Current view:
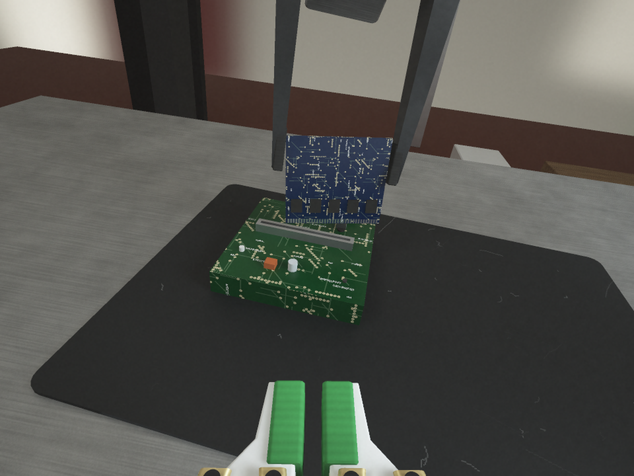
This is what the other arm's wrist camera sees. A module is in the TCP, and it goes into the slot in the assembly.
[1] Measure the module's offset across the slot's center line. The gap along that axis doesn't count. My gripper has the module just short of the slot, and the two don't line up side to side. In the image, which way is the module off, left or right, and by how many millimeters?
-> Right, 20.8 mm

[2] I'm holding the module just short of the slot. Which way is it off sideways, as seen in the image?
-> Right.

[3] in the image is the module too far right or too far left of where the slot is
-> too far right

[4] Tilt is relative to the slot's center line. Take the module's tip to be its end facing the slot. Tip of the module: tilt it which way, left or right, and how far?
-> 3.3° to the left

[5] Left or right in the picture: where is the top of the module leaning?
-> Left

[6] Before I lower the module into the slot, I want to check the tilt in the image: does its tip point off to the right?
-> Yes

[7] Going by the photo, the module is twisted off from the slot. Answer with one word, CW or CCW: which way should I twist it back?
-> CW

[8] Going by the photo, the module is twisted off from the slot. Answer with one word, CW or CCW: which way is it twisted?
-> CCW

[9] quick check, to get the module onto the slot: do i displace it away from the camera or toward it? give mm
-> away from the camera, 3.6 mm
